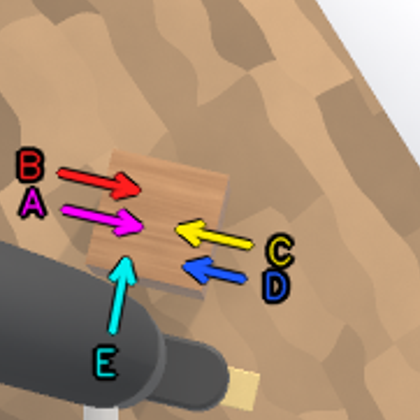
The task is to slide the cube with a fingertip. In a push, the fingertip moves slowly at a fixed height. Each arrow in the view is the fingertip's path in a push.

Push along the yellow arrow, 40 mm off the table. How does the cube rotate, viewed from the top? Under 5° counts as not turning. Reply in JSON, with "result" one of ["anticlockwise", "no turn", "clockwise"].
{"result": "no turn"}

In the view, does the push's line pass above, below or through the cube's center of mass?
Through it

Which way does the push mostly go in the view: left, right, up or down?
left

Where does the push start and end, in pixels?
From (249, 245) to (180, 229)
